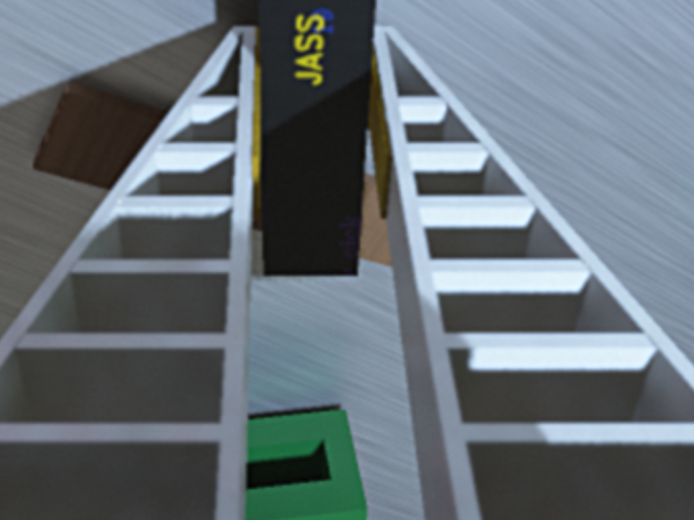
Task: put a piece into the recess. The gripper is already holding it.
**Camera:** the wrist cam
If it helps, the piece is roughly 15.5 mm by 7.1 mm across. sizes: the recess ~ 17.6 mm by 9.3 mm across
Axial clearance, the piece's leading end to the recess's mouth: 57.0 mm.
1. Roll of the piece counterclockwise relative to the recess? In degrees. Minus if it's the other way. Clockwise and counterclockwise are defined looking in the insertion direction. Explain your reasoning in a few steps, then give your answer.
Across its leading end, its midline runs from (263, 261) to (356, 261)
Matched to the recess, that would run from (263, 265) to (355, 257)
So it's rolled about 7° clockwise
Answer: -7

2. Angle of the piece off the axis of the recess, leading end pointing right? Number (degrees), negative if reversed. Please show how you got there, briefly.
Leading end at (309, 261)
30 mm back along its center line: (313, 117)
If it were straight, that would be at (314, 117)
The difference has a component of 0.7 px left
At about 6.77 px/mm, that's 0.7 / 6.77 = 0.1 mm
Its rear end leans asin(0.1 / 30) = 0° that way
Answer: 0

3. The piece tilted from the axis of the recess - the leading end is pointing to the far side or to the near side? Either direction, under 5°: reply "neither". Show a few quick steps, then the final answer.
If it were straight, the piece would be seen about 44° from end-on
It's seen about 44° from end-on
Its rear end leans 44 - 44 = 0°
Answer: neither

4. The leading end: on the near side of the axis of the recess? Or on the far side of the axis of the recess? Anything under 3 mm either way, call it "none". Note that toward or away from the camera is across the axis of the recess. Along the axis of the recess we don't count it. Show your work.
Leading end at (309, 261), recess at (284, 463)
Gap along the axis ≈ 57.0 mm
Pushed straight in, it lands at (303, 463)
Its miss has a component of 1.3 px to the far side
Scale that way ≈ 4.51 px/mm
Offset = 1.3 / 4.51 = 0.3 mm
Answer: none

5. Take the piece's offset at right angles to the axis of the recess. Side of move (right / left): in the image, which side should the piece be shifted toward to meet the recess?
Left

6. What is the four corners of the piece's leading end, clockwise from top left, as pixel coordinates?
(263, 246), (354, 245), (358, 277), (262, 277)

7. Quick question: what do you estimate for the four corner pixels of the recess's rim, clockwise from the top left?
(238, 448), (323, 438), (331, 479), (242, 490)

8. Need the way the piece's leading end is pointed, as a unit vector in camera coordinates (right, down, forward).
[0.00, 0.82, 0.57]

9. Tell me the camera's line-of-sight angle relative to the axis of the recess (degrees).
33°

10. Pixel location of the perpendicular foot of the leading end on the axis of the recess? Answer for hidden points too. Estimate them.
(286, 262)

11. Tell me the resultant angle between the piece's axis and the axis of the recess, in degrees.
0°
